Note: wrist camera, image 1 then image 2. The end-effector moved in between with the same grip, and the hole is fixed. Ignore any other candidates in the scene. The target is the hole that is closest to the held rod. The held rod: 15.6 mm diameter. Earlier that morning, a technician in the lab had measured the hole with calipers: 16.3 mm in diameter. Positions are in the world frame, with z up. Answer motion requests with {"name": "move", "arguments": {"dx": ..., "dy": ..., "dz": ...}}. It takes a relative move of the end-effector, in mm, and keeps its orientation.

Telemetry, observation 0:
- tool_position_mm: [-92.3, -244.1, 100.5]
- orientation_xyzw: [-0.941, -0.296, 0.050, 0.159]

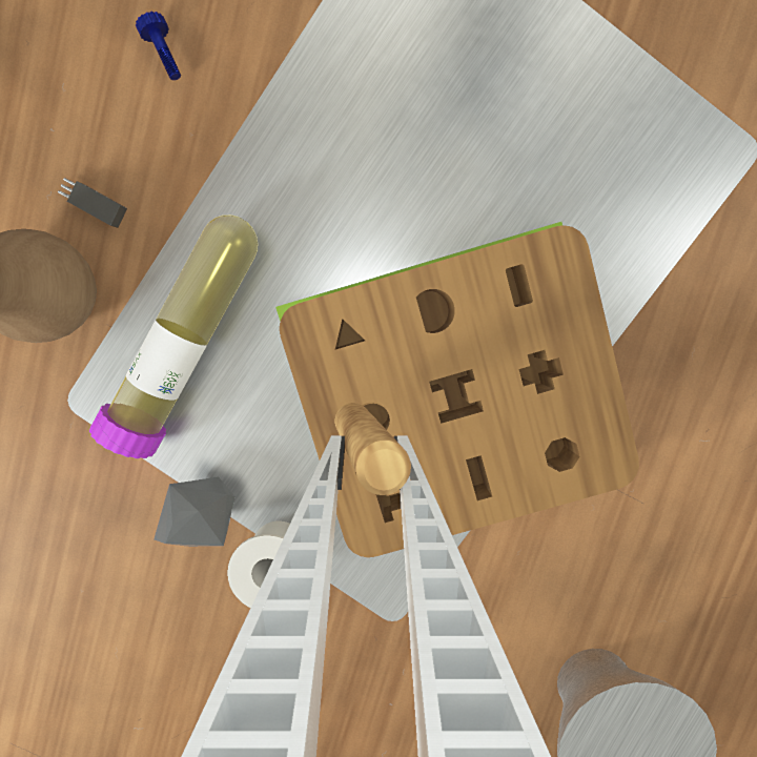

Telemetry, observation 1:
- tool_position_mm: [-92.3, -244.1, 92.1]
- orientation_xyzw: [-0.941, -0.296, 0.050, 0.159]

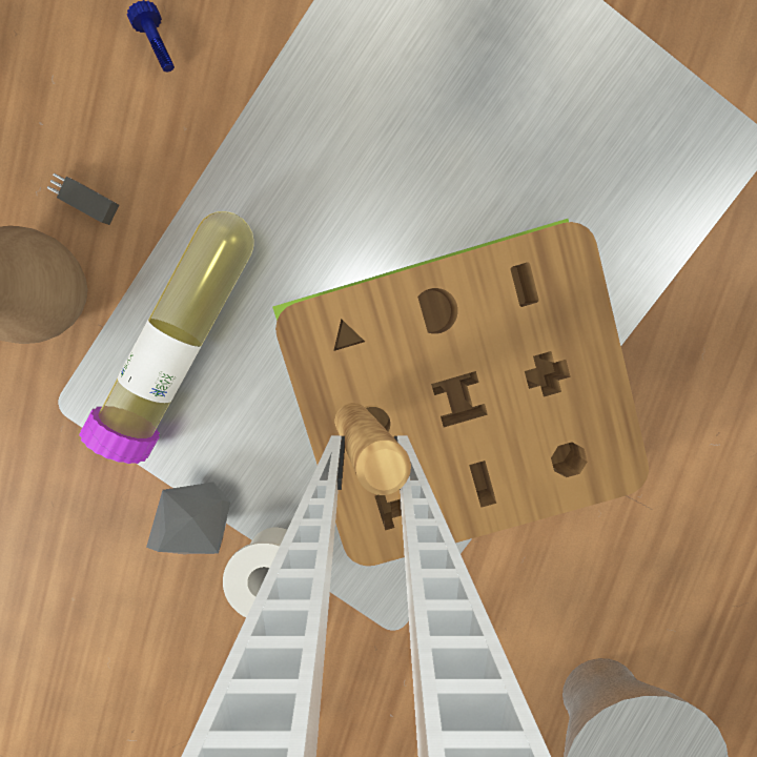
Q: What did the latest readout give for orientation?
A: [-0.941, -0.296, 0.050, 0.159]

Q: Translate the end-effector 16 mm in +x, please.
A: {"name": "move", "arguments": {"dx": 16.0, "dy": 0.0, "dz": 0.0}}
